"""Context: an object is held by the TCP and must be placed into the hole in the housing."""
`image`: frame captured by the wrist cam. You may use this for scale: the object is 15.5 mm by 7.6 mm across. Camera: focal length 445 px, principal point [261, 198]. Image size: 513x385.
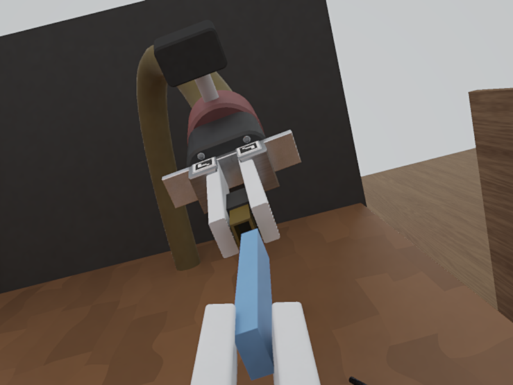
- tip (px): [255, 246]
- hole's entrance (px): [246, 237]
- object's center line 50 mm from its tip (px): [254, 300]
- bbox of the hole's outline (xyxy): [233, 220, 259, 254]
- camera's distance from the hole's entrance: 22.4 cm
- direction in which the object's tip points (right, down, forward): [-0.01, -0.28, 0.96]
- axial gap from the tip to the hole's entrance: 20.3 mm
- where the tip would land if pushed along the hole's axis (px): [252, 231]
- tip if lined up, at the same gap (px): [248, 252]

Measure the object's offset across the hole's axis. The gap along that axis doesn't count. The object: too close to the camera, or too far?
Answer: Too close

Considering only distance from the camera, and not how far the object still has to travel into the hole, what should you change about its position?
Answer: Move it farther from the camera

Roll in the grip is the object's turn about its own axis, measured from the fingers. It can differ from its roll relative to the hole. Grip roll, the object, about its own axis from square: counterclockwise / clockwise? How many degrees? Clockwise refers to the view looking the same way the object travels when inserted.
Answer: counterclockwise, 20°

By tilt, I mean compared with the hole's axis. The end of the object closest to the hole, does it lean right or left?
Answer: It leans right.

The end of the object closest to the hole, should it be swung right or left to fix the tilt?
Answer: It should be swung left.

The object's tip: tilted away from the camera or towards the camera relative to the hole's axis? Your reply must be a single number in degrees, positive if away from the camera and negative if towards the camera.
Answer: -1

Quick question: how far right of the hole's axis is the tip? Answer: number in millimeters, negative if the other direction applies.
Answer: 3.6

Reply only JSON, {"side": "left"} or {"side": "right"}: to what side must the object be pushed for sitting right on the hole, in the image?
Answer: {"side": "left"}
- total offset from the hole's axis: 4.3 mm
